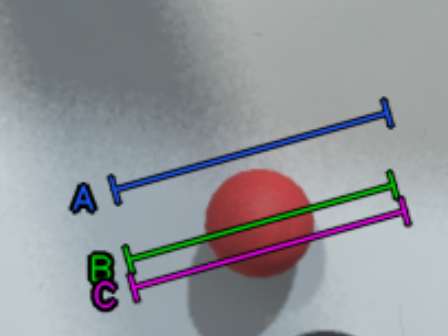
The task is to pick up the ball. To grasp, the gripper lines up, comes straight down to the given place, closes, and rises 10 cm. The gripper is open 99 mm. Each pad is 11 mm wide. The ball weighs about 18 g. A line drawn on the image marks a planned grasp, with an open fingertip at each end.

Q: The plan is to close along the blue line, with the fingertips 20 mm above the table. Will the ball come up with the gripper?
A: No.
